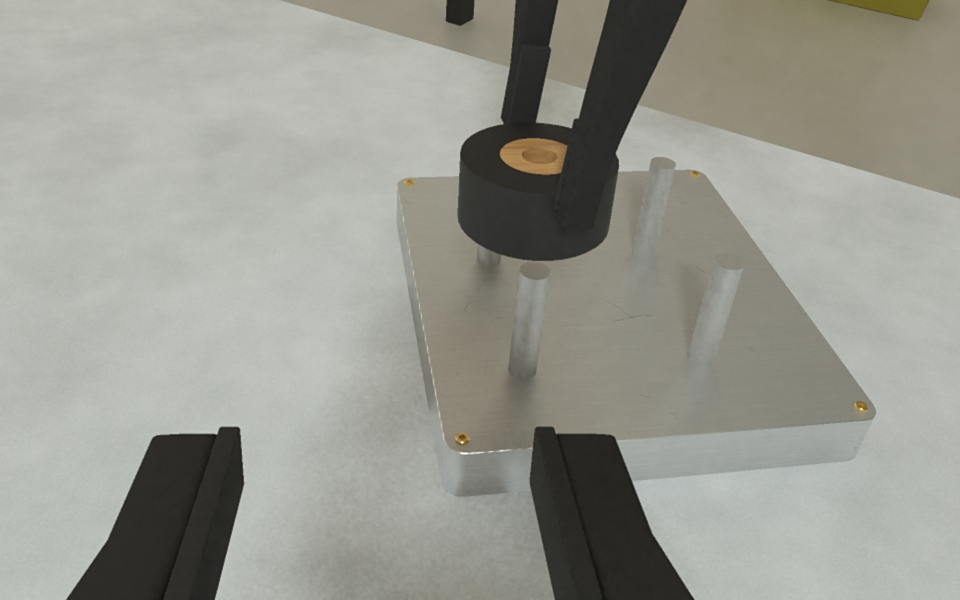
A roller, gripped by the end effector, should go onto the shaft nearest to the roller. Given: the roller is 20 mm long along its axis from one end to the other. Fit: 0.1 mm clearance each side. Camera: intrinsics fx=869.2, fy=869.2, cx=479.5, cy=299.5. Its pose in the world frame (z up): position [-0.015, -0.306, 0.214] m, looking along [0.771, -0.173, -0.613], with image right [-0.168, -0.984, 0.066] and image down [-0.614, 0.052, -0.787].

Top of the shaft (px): (535, 270)

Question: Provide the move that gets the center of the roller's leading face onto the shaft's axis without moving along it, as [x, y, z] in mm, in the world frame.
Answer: [6.0, -4.3, 0.0]

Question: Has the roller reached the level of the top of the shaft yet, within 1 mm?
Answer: No
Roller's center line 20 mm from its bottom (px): (539, 156)
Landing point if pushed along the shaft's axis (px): (525, 283)

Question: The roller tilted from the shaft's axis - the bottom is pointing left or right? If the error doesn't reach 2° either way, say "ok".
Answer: ok
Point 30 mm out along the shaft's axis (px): (546, 184)

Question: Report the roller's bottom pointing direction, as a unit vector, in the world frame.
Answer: [-0.04, -0.01, -1.00]

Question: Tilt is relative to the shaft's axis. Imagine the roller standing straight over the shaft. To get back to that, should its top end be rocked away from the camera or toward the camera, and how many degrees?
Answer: Toward the camera, 2 degrees.

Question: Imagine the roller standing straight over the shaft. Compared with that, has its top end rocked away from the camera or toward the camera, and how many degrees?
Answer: Away from the camera, 2 degrees.
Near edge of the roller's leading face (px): (527, 262)

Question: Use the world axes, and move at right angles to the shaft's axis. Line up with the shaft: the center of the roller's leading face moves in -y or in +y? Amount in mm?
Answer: -y, 4.3 mm
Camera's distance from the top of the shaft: 26.4 cm

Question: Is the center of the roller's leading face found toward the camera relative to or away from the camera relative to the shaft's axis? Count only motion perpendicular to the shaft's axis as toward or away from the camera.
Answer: Toward

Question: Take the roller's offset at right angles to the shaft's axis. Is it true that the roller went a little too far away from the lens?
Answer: No
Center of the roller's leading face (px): (533, 221)
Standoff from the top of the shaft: 21.9 mm
